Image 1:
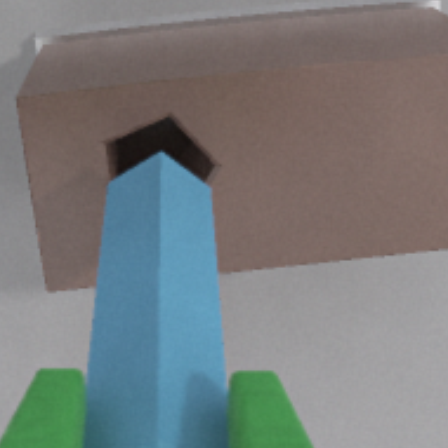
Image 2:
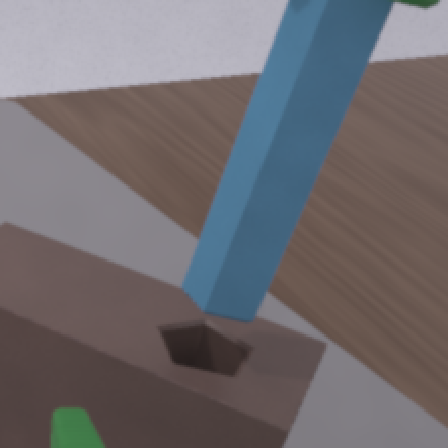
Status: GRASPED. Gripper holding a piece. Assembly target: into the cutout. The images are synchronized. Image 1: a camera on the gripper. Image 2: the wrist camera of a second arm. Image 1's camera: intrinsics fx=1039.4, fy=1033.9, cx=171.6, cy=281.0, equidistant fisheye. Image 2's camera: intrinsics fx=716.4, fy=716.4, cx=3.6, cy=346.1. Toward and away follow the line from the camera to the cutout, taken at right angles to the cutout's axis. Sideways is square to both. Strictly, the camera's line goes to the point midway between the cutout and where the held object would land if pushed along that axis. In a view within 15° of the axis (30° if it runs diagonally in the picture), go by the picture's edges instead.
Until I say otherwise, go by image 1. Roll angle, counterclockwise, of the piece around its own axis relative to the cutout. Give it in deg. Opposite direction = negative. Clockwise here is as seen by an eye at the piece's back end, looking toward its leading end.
9

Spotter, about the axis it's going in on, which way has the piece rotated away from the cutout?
Counterclockwise
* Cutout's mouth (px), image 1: (156, 173)
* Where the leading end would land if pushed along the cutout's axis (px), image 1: (157, 178)
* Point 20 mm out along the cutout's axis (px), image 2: (231, 269)

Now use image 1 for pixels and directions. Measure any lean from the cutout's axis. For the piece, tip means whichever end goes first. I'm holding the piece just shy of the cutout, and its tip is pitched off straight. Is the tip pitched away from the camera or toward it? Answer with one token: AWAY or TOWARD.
TOWARD

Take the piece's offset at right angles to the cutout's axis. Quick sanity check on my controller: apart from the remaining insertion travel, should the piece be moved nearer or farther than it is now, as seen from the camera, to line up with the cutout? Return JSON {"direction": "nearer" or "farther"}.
{"direction": "nearer"}
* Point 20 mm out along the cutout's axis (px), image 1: (158, 209)
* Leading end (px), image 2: (219, 305)
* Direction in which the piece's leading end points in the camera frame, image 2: [-0.20, 0.84, 0.50]
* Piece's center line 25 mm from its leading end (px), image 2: (264, 196)
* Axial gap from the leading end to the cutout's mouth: 10.5 mm

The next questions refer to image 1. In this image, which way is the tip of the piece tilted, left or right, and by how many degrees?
Right, 2 degrees

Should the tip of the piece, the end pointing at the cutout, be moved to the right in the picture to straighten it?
No
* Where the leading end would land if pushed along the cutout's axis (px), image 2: (206, 343)
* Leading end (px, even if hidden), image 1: (158, 197)
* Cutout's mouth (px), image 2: (205, 346)
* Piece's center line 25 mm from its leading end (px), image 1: (157, 271)
